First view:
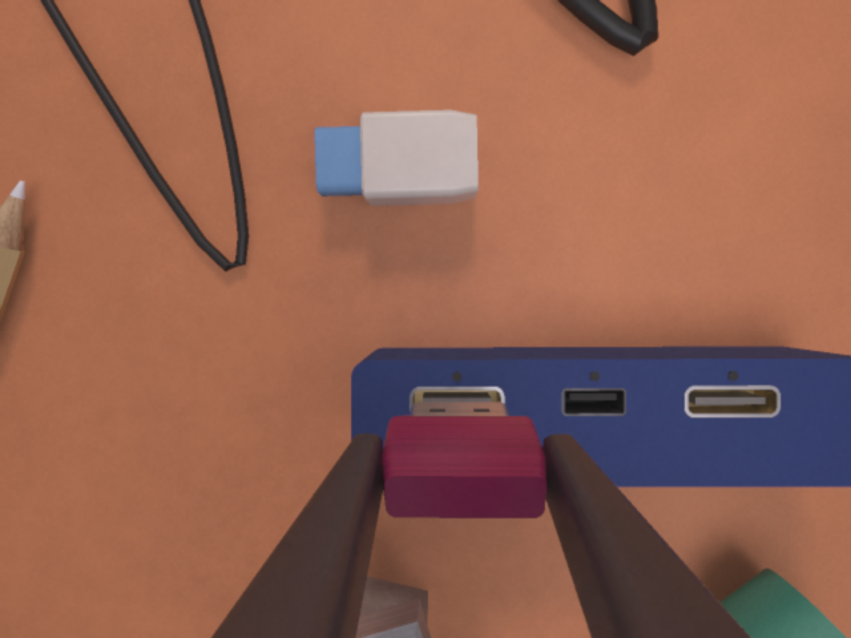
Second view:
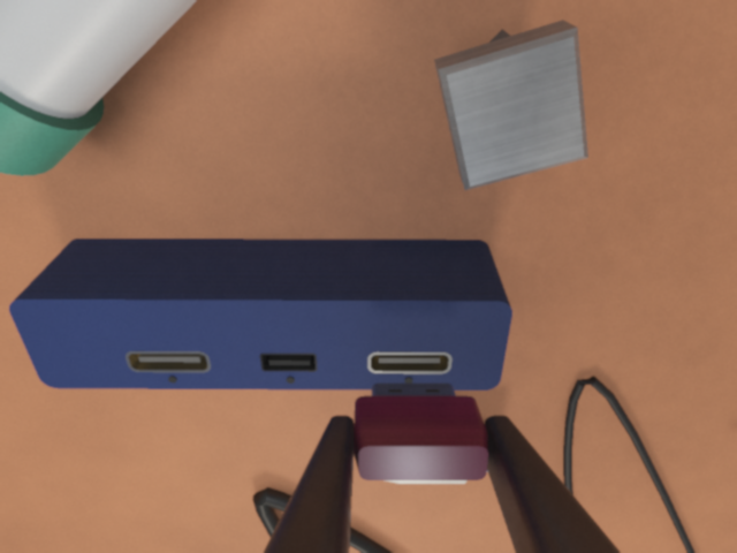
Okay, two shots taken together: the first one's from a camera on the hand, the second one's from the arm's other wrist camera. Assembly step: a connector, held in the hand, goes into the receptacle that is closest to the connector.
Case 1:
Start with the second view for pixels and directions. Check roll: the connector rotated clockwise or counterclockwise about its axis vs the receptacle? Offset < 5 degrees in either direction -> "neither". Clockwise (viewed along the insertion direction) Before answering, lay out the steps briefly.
Across its leading end, its midline runs from (371, 392) to (453, 392)
Matched to the receptacle, that would run from (371, 392) to (453, 392)
So it's rolled about 0°
=> neither
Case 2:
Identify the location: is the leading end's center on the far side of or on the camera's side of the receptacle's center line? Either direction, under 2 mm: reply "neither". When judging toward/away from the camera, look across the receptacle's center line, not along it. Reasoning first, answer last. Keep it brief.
Leading end at (412, 392), receptacle at (409, 362)
Gap along the axis ≈ 9.6 mm
Pushed straight in, it lands at (409, 362)
Its miss has a component of 0.2 px towards the camera
Scale that way ≈ 3.23 px/mm
Offset = 0.2 / 3.23 = 0.1 mm
=> neither
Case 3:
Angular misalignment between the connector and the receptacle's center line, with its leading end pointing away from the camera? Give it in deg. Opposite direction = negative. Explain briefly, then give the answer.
If it were straight, the connector would be seen about 45° from end-on
It's seen about 30° from end-on
Its tail end leans 45 - 30 = 15° towards the camera, so its leading end points away from the camera
=> 15
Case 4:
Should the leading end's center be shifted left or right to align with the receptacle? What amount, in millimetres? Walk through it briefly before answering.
Leading end at (412, 392), receptacle at (409, 362)
Gap along the axis ≈ 9.6 mm
Pushed straight in, it lands at (409, 362)
Its miss has a component of 0.2 px right
Scale that way ≈ 4.29 px/mm
Offset = 0.2 / 4.29 = 0.0 mm
=> 0.0 mm
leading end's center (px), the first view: (458, 413)
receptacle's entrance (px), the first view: (457, 402)
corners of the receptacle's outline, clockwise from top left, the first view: (413, 390), (500, 389), (501, 414), (413, 414)
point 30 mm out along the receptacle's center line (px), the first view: (465, 444)
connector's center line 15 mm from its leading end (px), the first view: (462, 458)
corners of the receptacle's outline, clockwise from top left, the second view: (370, 354), (449, 354), (447, 371), (370, 371)
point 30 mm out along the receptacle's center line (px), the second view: (418, 471)
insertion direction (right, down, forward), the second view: [0.01, -0.54, 0.84]
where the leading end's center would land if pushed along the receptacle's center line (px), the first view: (456, 402)
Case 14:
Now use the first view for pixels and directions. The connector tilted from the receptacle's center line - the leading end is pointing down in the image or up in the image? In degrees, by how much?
up, 15 degrees
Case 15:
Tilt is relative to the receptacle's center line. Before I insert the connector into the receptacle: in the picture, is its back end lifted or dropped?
Dropped
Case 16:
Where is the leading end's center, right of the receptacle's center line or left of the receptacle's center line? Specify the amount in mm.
0.0 mm
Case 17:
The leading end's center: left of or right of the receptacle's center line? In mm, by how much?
0.0 mm
